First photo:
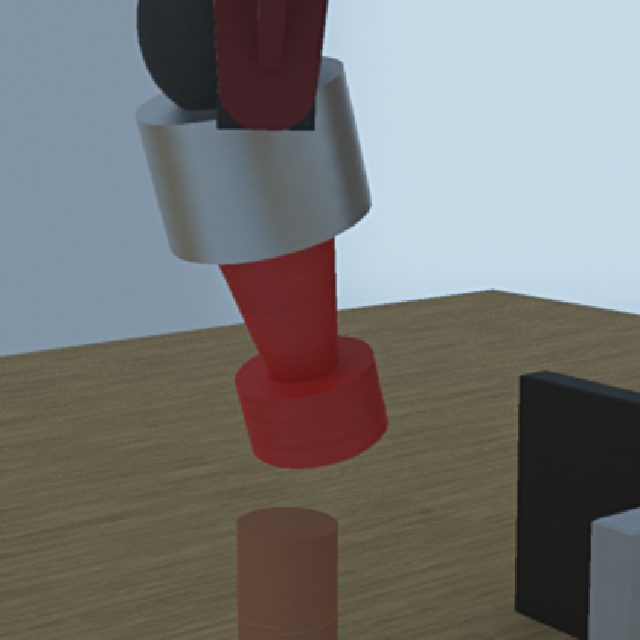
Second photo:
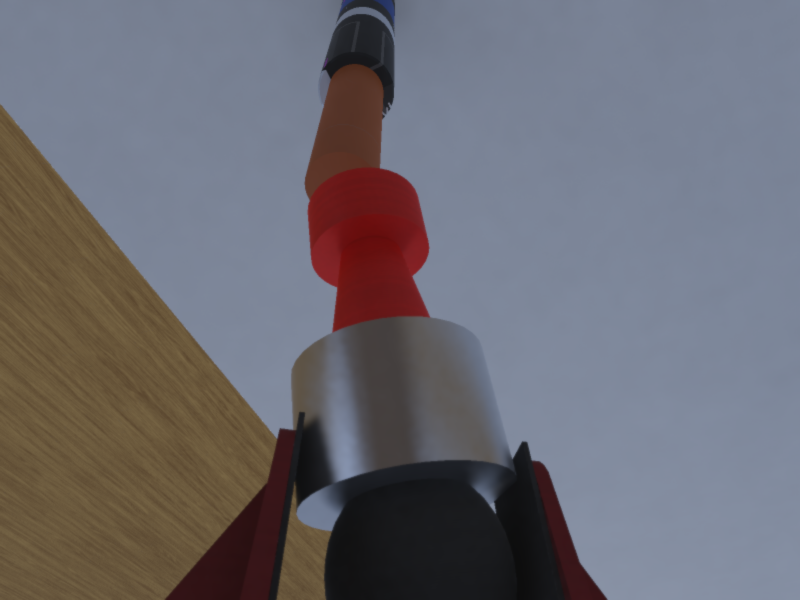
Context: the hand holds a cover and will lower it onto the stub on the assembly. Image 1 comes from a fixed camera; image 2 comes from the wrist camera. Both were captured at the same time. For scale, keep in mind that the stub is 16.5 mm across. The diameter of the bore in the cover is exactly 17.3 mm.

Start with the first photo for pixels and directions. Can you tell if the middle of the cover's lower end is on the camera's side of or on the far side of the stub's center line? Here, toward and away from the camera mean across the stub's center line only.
Camera's side
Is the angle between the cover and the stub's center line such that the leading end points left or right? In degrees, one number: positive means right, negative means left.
11.8
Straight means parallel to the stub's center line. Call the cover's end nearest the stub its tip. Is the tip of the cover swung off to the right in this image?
Yes.
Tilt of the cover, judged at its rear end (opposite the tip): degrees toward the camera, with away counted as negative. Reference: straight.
12.4°
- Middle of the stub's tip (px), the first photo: (287, 523)
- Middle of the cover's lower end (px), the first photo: (319, 434)
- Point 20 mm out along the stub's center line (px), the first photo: (286, 403)
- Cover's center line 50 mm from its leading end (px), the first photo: (248, 133)
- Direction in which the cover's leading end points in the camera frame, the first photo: [0.25, 0.91, 0.33]
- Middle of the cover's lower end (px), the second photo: (363, 209)
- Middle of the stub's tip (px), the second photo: (341, 186)
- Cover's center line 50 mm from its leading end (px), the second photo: (401, 454)
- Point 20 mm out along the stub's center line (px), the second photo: (334, 236)
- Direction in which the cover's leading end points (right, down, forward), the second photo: [-0.15, -0.81, 0.57]
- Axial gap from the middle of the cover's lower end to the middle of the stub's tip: 16 mm
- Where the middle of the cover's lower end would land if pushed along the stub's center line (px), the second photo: (366, 171)
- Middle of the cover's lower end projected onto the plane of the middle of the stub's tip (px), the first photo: (319, 532)
